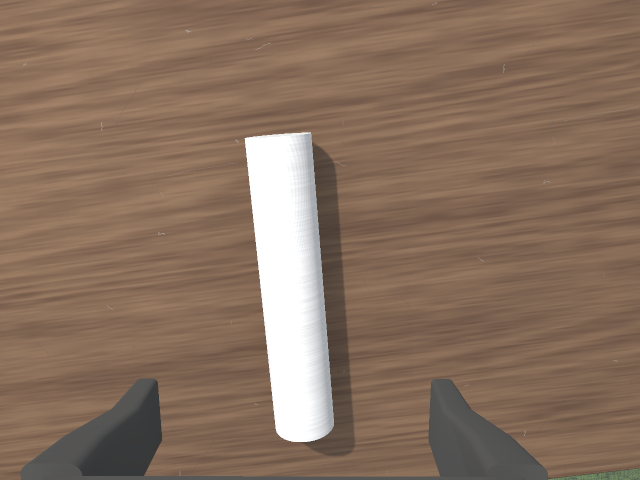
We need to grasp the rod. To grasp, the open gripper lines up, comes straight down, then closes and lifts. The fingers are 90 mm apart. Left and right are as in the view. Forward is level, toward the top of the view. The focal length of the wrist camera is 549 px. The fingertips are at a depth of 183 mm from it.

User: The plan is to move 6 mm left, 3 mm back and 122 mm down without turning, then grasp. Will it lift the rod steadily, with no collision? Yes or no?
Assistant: No

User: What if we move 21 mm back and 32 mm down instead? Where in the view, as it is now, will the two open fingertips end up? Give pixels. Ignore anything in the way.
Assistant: [187, 416] and [412, 416]

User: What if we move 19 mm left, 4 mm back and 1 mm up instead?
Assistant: [102, 423] and [372, 423]

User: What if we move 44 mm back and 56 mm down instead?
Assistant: [202, 433] and [401, 433]

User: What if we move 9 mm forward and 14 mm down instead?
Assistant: [169, 367] and [423, 367]

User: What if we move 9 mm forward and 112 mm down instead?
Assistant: [220, 282] and [390, 282]
